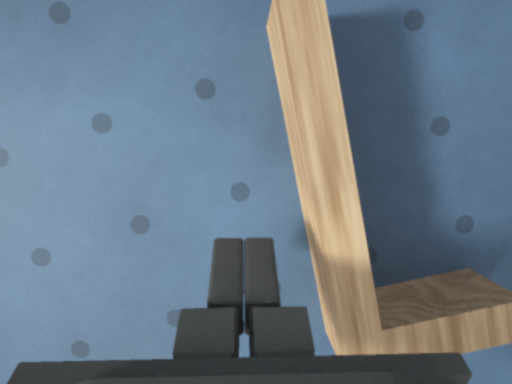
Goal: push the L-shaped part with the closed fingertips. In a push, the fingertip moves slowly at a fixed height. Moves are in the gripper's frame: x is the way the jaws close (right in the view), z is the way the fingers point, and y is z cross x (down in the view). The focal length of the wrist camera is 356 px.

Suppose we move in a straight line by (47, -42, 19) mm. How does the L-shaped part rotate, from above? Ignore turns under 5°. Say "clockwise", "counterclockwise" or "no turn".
clockwise
